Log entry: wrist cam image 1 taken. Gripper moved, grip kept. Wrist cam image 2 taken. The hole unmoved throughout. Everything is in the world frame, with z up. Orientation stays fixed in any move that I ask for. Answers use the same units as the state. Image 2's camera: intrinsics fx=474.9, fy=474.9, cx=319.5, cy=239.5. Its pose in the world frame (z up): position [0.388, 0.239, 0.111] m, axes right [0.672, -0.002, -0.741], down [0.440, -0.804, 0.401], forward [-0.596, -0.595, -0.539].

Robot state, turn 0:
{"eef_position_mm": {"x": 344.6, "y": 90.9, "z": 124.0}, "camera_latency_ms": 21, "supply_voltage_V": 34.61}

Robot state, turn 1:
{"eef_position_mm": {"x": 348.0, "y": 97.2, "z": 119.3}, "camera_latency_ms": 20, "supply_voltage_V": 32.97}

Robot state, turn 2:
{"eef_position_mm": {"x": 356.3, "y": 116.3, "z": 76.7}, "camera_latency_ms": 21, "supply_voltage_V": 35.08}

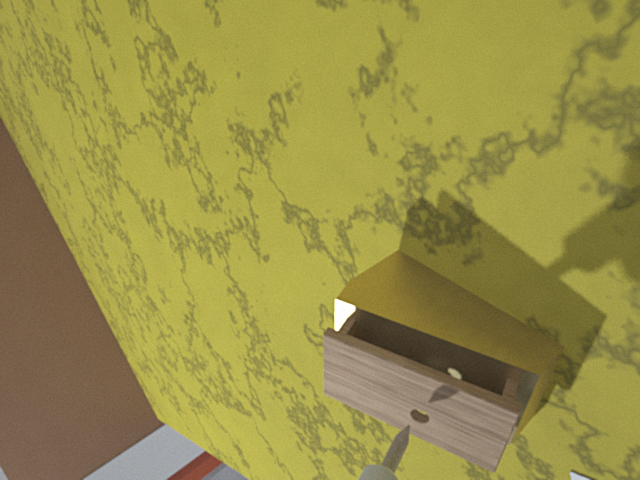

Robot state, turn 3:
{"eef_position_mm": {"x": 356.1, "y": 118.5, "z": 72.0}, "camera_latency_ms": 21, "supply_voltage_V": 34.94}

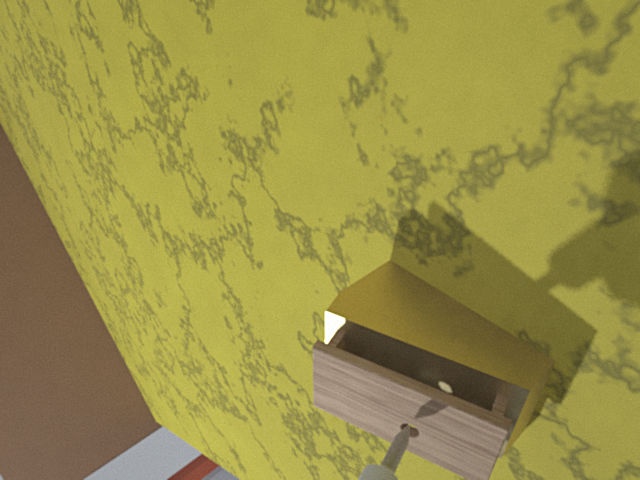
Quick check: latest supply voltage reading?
34.94 V
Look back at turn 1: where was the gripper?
{"x": 348.0, "y": 97.2, "z": 119.3}
